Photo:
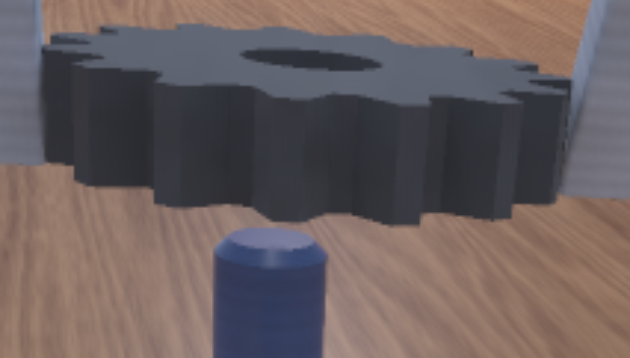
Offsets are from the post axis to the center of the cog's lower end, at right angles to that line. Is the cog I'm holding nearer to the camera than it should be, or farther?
It's nearer than it should be.

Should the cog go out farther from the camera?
Yes

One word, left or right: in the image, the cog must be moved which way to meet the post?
left

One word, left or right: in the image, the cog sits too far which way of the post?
right

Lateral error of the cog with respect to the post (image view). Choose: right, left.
Right
